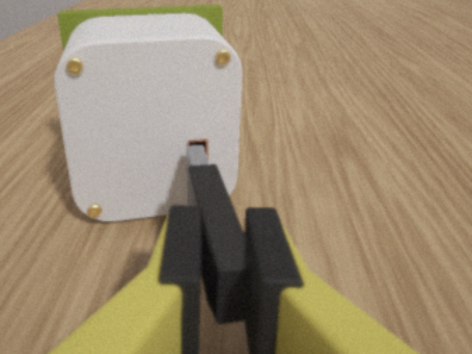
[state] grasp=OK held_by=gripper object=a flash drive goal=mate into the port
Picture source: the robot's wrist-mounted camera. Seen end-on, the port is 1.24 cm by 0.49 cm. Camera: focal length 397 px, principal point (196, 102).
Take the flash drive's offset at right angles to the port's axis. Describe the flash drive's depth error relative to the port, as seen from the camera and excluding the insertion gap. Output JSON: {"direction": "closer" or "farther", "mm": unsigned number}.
{"direction": "closer", "mm": 1.4}
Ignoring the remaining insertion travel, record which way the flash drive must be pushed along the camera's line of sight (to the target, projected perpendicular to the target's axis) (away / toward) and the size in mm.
Away, 1.4 mm
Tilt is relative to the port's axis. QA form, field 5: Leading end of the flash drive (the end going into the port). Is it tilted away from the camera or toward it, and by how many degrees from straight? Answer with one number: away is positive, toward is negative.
2°
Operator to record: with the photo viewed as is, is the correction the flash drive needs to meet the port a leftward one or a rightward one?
Rightward
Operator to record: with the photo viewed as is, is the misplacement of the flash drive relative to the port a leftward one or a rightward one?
Leftward
